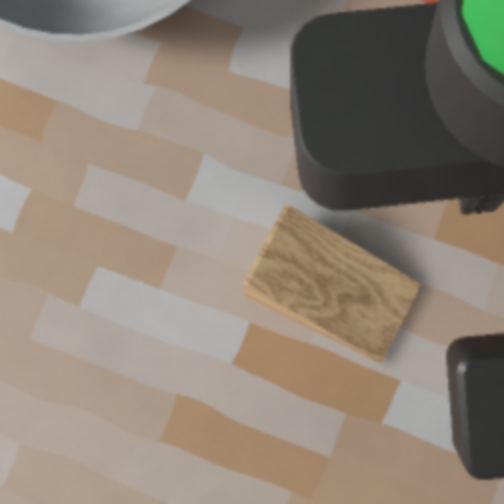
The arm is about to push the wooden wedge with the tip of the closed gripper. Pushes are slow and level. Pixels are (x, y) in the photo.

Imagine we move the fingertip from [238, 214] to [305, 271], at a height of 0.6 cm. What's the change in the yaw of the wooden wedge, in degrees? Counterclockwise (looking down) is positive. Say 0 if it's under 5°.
0
